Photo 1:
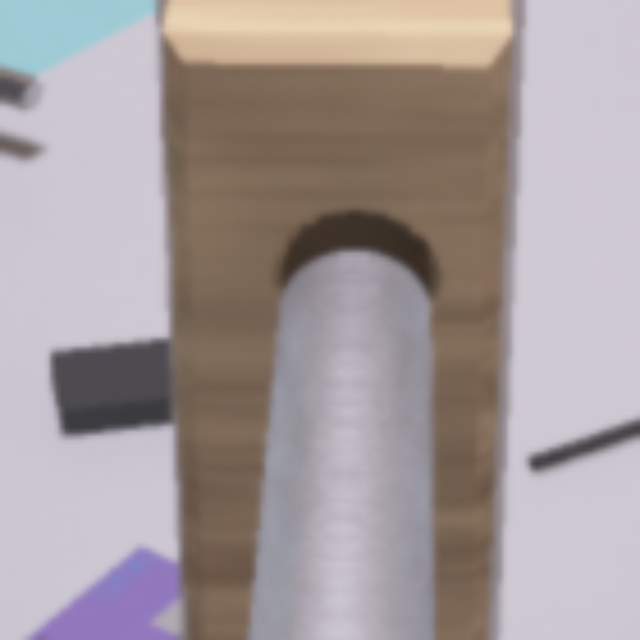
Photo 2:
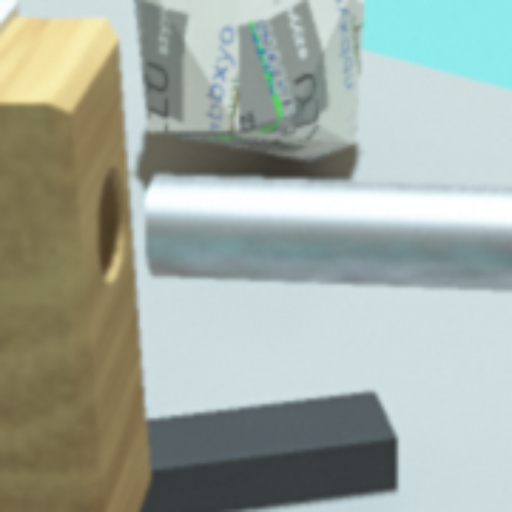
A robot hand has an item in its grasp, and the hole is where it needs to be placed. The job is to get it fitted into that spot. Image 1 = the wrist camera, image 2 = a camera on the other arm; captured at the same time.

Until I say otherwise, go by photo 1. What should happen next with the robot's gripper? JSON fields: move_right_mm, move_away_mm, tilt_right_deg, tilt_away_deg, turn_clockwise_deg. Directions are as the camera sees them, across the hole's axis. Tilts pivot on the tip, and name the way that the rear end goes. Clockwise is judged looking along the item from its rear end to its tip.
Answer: {"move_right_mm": 0.1, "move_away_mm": 0.0, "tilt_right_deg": 0, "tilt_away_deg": 0, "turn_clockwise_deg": 0}
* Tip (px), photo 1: (354, 315)
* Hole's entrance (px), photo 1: (356, 280)
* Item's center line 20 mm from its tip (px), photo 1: (349, 454)
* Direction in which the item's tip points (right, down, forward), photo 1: [0.03, -0.47, 0.88]
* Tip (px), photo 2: (155, 225)
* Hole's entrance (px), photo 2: (111, 224)
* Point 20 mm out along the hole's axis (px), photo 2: (267, 229)
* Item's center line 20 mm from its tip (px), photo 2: (312, 231)
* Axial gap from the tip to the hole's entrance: 6 mm
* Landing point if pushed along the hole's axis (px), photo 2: (111, 224)
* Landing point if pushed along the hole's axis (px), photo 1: (355, 280)
